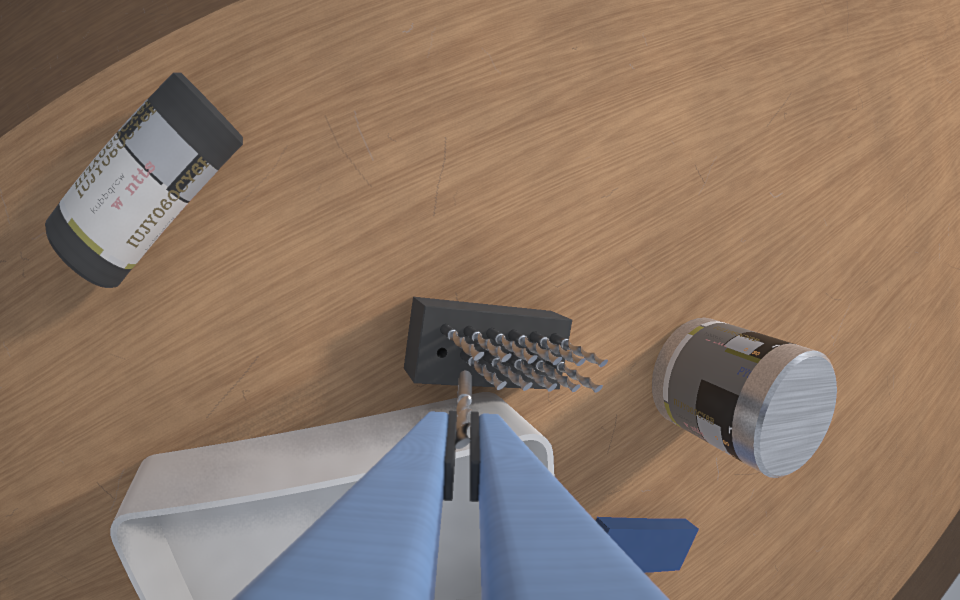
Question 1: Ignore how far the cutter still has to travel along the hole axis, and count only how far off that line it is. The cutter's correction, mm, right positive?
3.5 mm
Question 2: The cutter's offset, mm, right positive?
-3.5 mm
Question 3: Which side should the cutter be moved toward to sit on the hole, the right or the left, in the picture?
right
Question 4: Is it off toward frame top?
Yes
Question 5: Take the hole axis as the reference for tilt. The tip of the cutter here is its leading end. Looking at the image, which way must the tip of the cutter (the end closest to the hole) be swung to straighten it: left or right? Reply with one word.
left
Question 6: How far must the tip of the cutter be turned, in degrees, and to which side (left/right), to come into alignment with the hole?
18 degrees, left
